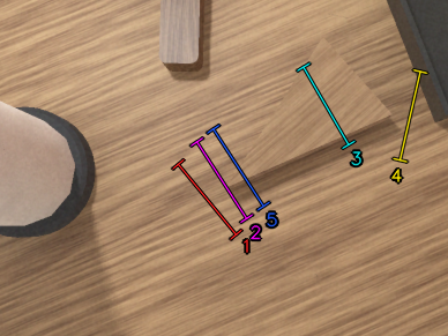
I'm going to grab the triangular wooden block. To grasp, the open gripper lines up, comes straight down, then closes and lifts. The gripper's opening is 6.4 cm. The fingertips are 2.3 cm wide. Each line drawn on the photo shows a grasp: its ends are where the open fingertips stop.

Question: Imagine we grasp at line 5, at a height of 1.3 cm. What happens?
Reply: It's held firmly, and lifts cleanly.
